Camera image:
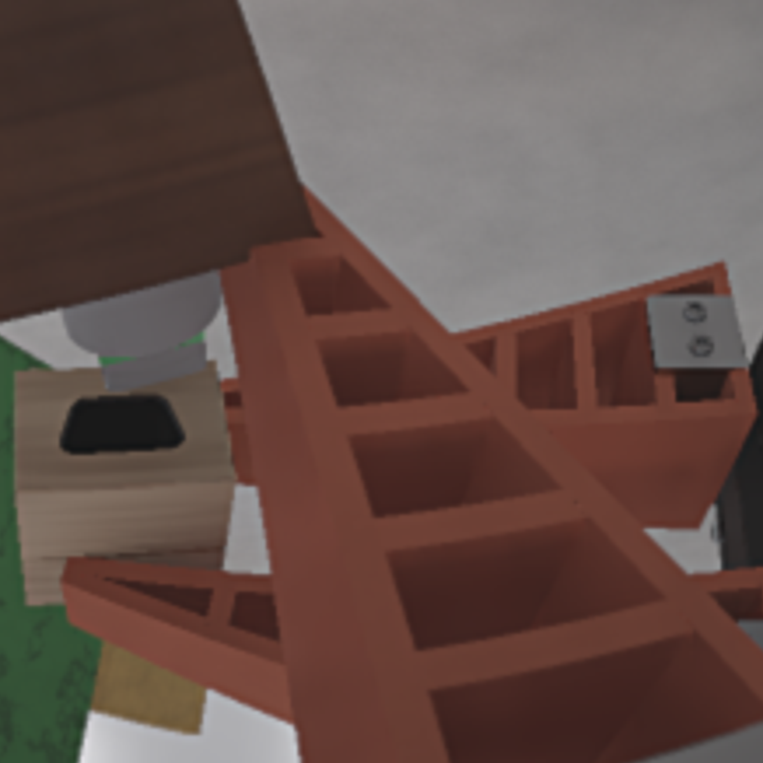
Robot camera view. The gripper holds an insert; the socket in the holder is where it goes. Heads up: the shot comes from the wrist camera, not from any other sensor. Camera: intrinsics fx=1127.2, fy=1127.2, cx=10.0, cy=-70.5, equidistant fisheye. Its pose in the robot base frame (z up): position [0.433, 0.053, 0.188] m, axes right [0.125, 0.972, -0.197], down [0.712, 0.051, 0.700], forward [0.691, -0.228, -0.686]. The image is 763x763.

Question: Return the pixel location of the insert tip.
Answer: (152, 362)
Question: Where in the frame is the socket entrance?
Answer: (121, 423)
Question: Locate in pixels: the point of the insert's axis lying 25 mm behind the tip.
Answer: (140, 287)
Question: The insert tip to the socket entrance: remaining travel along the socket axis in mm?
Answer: 5.7 mm
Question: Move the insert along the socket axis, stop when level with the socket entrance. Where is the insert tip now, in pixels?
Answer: (151, 385)
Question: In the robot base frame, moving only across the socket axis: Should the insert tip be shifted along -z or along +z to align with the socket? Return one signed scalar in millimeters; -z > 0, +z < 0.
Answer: -7.8
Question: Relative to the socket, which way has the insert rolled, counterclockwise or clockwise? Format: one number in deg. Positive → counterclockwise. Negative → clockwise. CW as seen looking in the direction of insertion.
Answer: 8
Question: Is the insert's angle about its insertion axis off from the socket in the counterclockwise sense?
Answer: Yes.
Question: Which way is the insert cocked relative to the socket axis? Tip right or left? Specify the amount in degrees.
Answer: 5° right
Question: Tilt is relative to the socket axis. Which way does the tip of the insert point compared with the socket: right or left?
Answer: Right
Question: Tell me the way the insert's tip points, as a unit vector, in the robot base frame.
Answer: [1.00, 0.05, 0.01]
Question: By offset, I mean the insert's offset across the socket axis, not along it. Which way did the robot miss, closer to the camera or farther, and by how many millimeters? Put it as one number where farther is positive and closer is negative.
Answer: +7.7 mm
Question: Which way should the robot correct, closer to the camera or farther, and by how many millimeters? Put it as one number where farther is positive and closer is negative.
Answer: -7.7 mm
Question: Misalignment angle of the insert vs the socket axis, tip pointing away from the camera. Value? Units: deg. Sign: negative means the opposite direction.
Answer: 17
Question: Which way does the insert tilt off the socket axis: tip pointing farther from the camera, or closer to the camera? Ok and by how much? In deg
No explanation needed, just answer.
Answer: 17° farther
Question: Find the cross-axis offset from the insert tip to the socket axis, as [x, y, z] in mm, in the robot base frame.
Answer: [-2.5, -3.5, 7.8]
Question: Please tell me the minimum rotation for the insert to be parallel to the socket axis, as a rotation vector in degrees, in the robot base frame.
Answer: [1, -17, -3]
